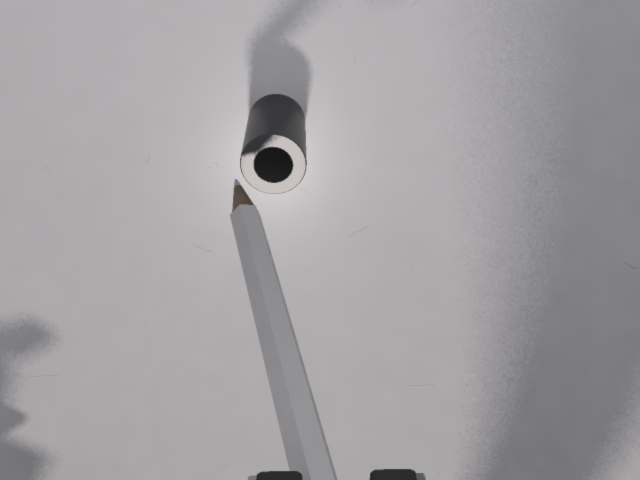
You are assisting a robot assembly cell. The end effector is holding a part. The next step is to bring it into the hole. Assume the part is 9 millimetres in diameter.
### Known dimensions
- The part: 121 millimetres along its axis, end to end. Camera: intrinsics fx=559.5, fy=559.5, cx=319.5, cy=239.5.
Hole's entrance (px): (273, 165)
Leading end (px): (235, 179)
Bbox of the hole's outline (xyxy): [253, 146, 293, 182]
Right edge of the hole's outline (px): (293, 168)
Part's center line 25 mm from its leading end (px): (250, 233)
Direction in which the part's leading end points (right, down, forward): [-0.26, -0.67, 0.69]
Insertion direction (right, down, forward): [-0.03, -0.55, 0.84]
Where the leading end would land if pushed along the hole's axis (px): (238, 167)

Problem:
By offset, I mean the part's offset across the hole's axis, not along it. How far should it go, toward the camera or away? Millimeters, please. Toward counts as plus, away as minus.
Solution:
+2.7 mm

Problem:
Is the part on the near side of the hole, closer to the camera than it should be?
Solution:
No

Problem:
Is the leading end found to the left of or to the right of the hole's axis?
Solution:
Left

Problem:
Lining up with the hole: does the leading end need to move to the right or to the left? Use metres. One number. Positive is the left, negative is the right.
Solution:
-0.0109

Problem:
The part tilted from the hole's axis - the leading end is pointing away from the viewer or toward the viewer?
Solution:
Toward

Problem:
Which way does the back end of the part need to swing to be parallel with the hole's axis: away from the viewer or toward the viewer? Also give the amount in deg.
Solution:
8 deg toward

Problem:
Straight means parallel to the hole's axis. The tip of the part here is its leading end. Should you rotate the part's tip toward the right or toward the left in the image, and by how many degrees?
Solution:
Toward the right, 15°
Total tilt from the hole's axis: 17 deg
